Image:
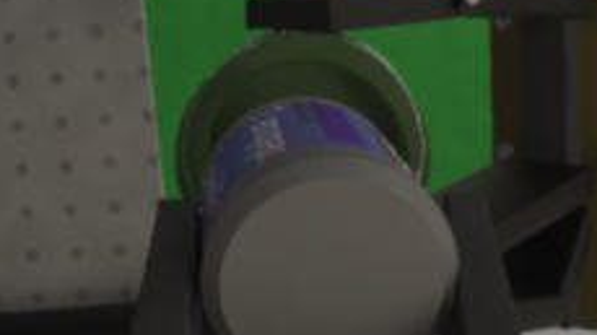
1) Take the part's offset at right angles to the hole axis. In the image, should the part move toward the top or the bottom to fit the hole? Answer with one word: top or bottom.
top

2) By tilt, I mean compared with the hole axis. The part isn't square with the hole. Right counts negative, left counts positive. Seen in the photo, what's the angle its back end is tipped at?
-5°

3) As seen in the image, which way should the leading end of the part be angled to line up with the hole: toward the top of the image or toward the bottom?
bottom

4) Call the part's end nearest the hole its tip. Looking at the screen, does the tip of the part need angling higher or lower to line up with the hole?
Lower

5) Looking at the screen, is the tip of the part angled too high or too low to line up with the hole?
Too high
